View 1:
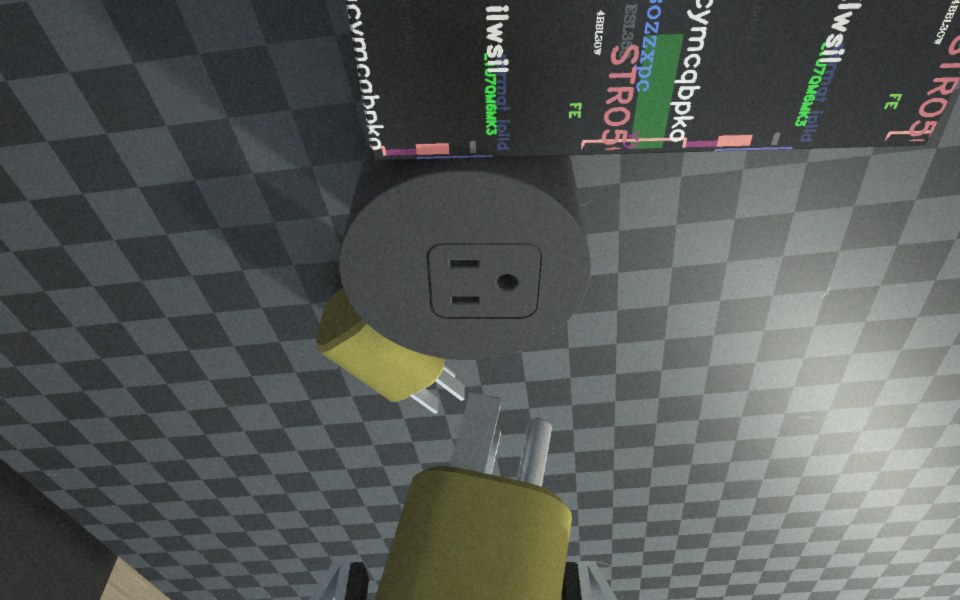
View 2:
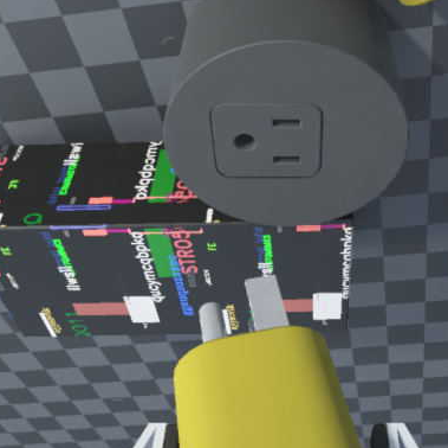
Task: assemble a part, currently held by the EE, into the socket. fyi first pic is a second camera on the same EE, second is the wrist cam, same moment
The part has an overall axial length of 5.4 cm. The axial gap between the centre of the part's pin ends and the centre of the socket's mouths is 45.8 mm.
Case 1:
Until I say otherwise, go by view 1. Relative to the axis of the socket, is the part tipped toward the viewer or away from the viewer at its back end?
Away

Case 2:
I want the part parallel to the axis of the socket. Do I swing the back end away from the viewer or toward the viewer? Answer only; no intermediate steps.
Toward

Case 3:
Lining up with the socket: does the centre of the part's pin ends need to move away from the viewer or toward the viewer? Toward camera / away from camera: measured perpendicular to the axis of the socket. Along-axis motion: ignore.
Away

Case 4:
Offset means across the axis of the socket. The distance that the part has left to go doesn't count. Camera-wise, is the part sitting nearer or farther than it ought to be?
nearer

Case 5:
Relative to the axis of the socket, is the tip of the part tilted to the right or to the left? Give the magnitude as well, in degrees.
13 degrees right

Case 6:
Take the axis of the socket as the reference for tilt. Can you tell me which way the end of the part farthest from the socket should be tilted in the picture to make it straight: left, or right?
Right
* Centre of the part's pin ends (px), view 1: (511, 417)
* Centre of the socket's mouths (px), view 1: (484, 282)
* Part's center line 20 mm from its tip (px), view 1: (489, 513)
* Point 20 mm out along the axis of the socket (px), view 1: (484, 340)
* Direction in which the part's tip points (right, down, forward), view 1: [0.22, -0.76, 0.61]
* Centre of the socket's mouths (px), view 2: (267, 142)
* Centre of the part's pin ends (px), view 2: (237, 303)
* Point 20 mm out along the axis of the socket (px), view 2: (265, 198)
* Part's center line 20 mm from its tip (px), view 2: (254, 383)
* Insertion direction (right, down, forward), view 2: [0.00, -0.69, 0.72]
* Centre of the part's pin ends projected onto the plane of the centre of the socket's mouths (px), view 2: (248, 157)
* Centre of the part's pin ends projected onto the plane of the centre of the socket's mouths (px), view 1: (504, 267)
